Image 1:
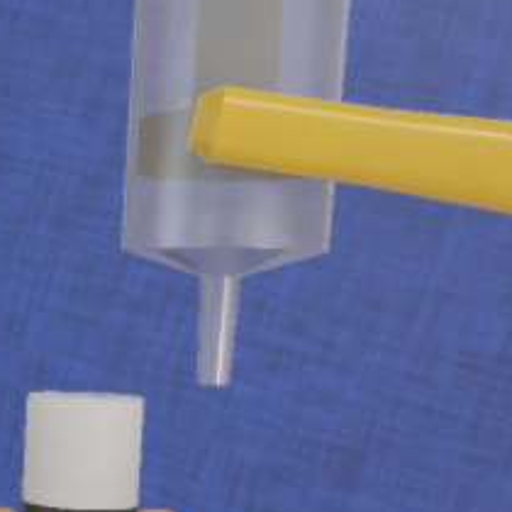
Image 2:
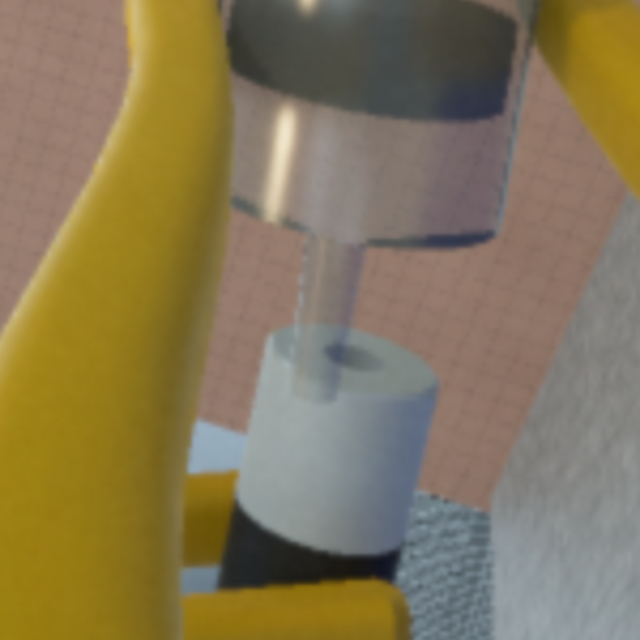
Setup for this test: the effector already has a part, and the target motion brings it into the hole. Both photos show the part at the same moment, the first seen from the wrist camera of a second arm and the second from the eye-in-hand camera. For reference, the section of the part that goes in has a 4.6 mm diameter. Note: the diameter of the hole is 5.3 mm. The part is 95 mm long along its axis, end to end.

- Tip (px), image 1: (213, 384)
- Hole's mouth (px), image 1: (85, 395)
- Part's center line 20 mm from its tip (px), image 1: (225, 212)
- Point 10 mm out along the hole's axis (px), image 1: (89, 315)
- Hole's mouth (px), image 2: (353, 357)
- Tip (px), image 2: (312, 393)
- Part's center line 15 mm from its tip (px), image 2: (342, 202)
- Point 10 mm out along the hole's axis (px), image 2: (378, 243)
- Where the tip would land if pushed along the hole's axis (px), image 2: (306, 420)
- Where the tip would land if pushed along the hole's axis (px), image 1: (211, 402)
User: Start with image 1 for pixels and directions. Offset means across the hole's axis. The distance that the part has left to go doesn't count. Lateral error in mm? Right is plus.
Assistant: 15.2 mm
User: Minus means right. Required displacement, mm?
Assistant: 15.2 mm
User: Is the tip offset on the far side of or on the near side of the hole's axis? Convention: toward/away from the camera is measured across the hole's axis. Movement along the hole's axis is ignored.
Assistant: Near side
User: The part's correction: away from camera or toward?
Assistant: Away from the camera.
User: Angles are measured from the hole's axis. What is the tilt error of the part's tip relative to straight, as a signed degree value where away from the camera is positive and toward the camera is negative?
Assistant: +3°
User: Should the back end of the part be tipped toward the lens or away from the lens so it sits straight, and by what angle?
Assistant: Away from the lens, 3°
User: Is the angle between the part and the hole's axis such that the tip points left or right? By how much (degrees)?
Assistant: 0°
